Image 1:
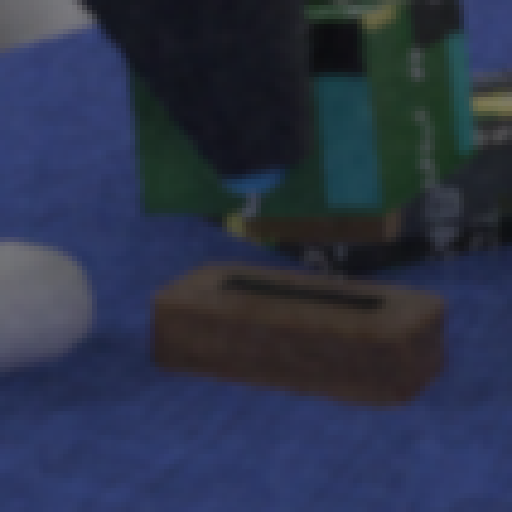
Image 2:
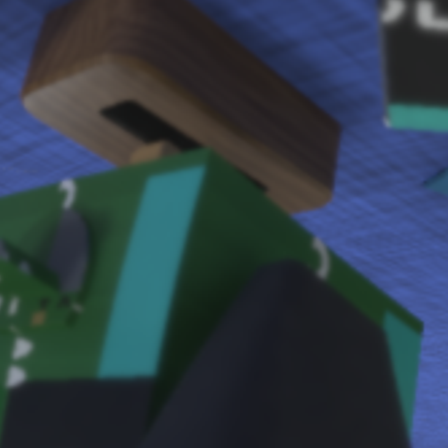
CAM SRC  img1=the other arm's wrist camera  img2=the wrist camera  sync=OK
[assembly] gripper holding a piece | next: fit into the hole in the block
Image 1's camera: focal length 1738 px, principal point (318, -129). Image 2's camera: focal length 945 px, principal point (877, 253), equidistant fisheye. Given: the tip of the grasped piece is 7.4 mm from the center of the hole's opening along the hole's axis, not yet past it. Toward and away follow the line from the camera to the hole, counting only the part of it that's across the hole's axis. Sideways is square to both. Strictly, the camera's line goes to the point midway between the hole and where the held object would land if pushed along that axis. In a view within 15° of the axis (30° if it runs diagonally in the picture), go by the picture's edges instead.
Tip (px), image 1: (321, 236)
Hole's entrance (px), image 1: (301, 293)
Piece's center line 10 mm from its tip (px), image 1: (314, 177)
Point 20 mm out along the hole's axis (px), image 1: (303, 172)
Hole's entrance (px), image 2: (187, 153)
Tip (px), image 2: (217, 198)
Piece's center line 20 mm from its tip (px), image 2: (180, 354)
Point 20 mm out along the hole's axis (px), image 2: (163, 304)
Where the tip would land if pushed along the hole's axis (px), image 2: (227, 142)
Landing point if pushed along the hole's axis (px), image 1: (320, 280)
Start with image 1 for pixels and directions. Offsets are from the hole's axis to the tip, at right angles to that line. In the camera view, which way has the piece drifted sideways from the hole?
To the right
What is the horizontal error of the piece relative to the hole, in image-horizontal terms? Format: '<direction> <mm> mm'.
right 3.1 mm
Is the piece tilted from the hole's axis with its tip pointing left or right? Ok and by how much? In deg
Right, 7°
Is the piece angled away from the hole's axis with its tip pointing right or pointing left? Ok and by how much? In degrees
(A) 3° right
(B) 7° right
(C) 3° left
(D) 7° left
B
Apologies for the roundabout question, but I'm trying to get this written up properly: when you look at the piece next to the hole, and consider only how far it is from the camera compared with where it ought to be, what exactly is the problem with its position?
It's too far from the camera
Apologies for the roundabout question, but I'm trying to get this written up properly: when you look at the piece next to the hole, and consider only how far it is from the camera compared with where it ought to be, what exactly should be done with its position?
Move it closer to the camera
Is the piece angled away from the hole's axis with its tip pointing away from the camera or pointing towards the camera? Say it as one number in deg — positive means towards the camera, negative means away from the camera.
1
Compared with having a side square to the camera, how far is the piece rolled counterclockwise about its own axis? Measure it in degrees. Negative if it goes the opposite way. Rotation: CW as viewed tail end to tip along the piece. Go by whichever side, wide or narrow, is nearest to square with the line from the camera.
-27
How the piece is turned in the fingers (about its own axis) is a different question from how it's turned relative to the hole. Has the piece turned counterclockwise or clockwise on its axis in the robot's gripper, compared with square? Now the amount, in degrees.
Clockwise, 13°
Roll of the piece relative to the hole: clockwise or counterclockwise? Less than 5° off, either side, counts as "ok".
ok
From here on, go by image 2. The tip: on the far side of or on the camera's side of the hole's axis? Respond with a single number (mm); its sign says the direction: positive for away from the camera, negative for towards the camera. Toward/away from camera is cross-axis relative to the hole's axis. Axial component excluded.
-5.6
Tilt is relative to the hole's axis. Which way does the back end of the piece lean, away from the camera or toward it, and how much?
Toward the camera, 3 degrees.
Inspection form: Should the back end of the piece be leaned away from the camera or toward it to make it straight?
The back end should be leaned 3° away from the camera.
